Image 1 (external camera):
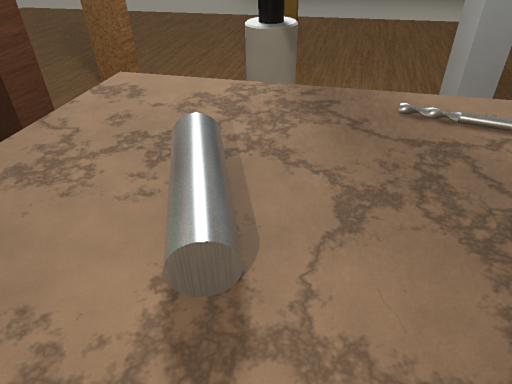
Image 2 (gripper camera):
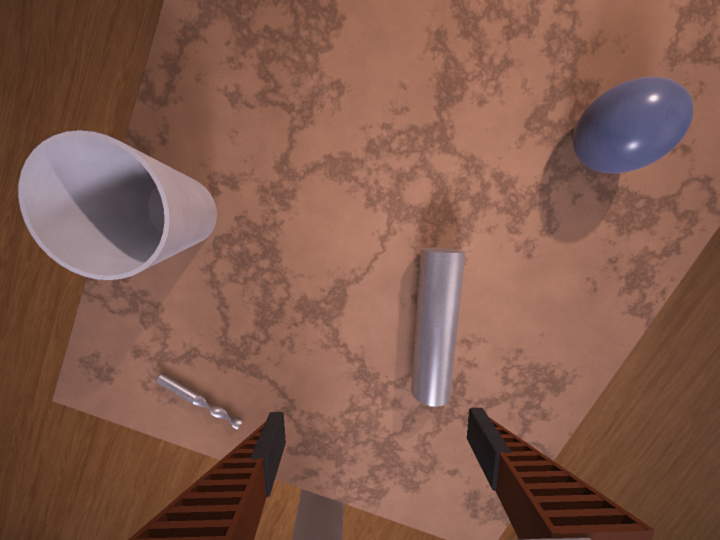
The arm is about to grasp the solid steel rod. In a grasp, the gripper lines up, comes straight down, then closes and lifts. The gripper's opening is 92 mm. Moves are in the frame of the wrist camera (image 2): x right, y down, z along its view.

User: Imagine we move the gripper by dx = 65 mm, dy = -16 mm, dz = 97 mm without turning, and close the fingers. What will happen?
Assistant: The fingers miss it, and close on air.

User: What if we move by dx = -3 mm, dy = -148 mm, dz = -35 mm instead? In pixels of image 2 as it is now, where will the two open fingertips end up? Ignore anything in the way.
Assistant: (251, 82) and (497, 82)

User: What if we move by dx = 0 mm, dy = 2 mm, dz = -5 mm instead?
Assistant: (282, 437) and (471, 433)

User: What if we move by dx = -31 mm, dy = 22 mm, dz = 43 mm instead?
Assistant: (256, 422) and (395, 419)

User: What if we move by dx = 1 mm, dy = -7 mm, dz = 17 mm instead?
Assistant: (295, 397) and (457, 394)

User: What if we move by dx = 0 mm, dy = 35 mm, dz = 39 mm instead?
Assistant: (301, 447) and (443, 443)

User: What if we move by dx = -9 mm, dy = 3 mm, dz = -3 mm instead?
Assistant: (264, 436) and (450, 431)

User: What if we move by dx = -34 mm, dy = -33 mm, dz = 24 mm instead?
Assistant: (237, 348) and (393, 346)

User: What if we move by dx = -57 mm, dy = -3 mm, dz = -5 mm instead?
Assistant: (164, 426) and (355, 422)
